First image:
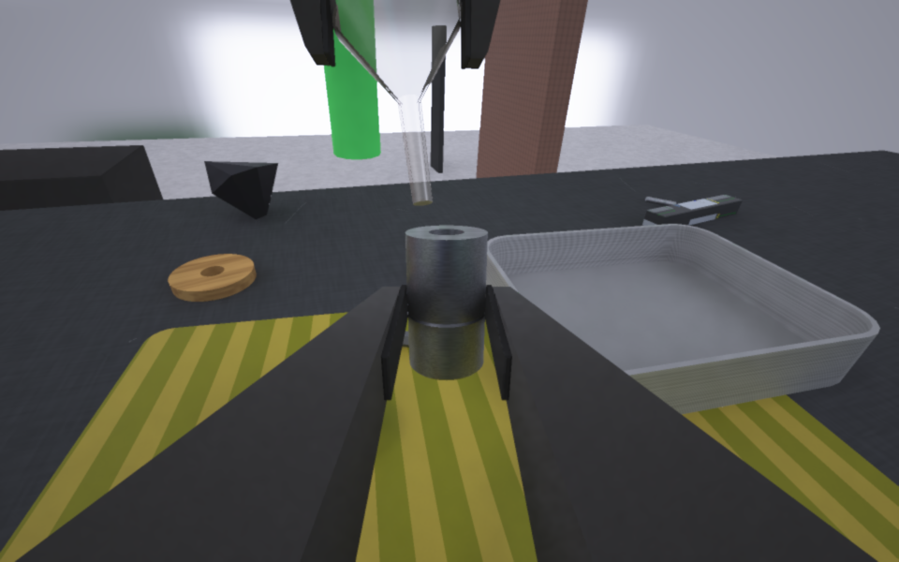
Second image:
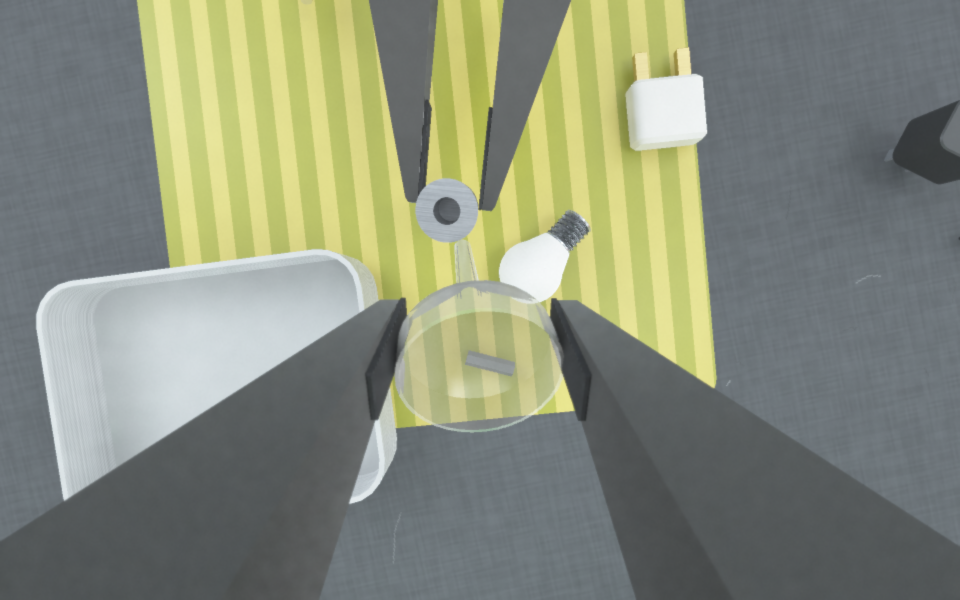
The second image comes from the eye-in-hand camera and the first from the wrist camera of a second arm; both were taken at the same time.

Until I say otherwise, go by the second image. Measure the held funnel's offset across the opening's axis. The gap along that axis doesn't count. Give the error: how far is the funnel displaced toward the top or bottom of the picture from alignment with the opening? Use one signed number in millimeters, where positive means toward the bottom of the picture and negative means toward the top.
+11 mm
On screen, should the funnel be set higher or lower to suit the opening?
higher
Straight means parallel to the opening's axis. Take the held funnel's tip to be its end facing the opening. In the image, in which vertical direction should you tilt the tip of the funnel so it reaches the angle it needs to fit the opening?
Down
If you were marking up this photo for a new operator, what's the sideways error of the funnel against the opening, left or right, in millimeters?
Right, 5 mm
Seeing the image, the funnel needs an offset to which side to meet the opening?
The left
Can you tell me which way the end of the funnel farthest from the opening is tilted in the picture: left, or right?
Right
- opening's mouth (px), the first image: x=446, y=231
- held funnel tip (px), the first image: x=422, y=203
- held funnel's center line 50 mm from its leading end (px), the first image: x=399, y=26
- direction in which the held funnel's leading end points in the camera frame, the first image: [0.13, 0.99, -0.01]
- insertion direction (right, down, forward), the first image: [0.00, 0.95, 0.31]
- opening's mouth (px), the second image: x=446, y=211
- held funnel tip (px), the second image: x=462, y=247
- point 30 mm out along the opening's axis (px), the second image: x=438, y=216
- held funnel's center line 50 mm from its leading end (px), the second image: x=476, y=345
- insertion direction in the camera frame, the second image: [0.00, -0.27, 0.96]
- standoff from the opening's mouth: 6 mm
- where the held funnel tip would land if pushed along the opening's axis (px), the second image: x=463, y=244
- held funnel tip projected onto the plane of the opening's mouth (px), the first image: x=423, y=225
